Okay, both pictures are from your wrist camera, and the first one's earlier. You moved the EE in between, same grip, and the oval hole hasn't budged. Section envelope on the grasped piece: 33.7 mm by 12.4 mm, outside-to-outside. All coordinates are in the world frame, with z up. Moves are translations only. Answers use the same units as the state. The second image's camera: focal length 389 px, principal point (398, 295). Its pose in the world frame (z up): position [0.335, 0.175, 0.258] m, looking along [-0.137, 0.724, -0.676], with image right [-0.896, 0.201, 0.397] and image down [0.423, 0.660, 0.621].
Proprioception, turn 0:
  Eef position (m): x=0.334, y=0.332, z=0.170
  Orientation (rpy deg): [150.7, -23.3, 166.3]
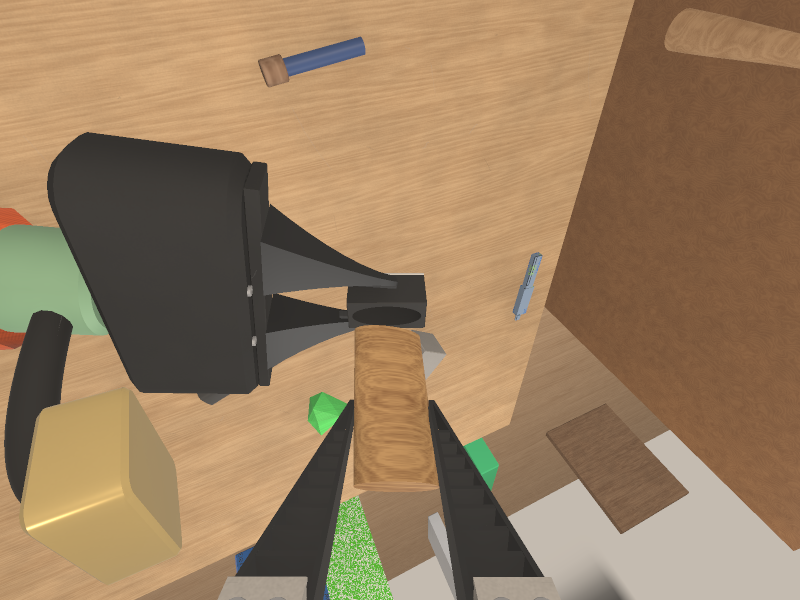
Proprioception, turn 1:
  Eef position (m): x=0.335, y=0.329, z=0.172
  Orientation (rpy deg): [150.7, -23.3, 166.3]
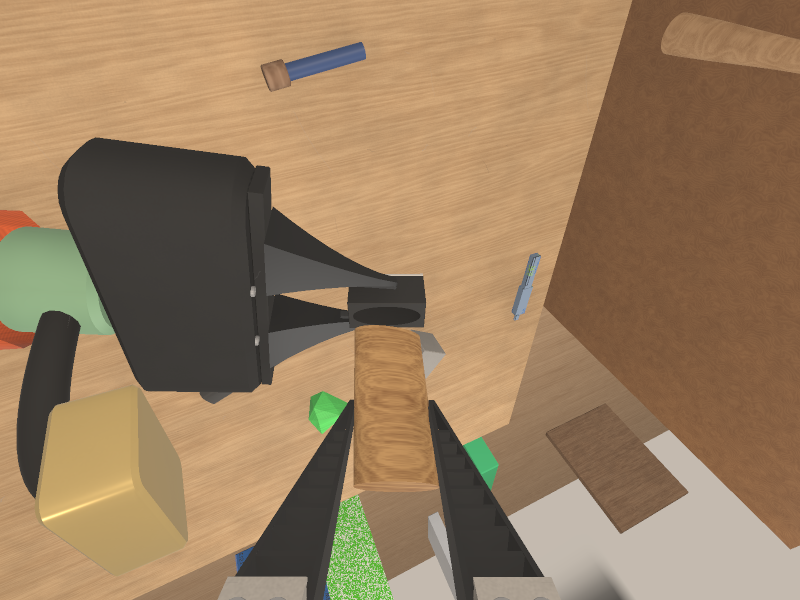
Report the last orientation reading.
[150.7, -23.3, 166.3]
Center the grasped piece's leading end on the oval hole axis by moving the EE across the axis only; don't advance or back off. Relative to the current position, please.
x=0.001, y=0.000, z=0.000
